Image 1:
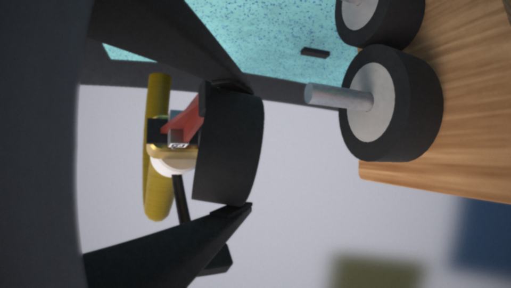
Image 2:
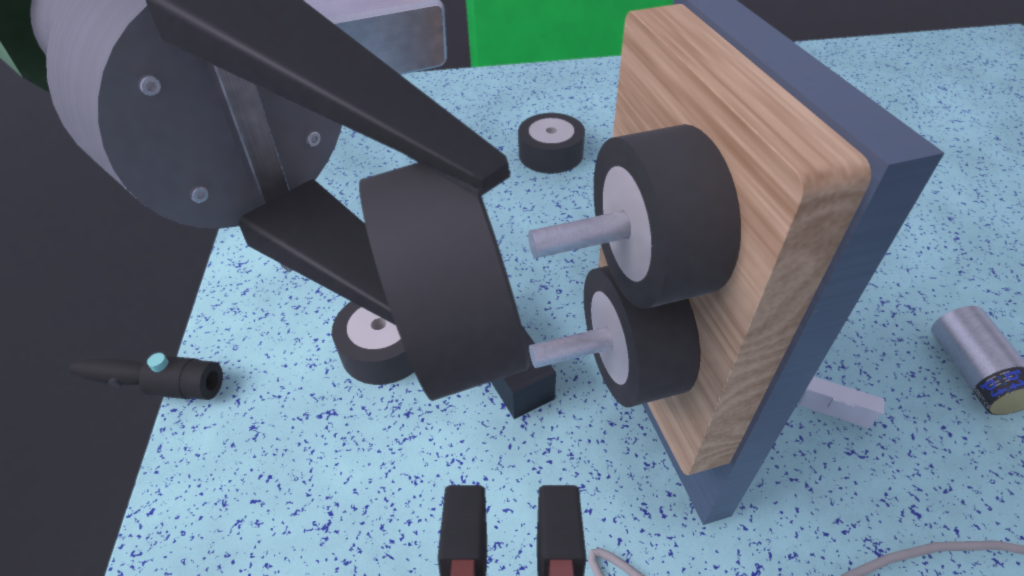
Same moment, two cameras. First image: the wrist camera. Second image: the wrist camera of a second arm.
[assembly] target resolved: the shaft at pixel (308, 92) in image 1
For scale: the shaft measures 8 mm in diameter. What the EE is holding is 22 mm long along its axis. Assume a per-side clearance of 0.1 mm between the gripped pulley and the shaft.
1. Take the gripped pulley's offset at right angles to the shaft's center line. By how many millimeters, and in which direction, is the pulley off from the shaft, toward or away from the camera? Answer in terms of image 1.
23.0 mm away from the camera

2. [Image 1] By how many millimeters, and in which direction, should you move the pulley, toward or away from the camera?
23.0 mm toward the camera

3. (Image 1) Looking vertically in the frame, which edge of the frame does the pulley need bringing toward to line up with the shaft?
The top edge

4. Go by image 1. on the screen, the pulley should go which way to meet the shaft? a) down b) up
b

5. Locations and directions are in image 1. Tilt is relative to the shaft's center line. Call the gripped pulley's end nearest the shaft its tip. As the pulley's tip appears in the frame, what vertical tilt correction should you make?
Tip tilted up

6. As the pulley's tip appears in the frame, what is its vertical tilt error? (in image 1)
Tip tilted down
